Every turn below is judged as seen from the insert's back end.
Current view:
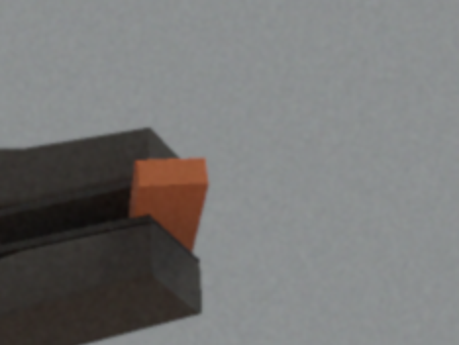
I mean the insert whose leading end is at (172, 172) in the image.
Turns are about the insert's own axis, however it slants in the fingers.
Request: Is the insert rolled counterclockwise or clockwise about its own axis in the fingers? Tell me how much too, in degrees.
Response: Clockwise, 4°
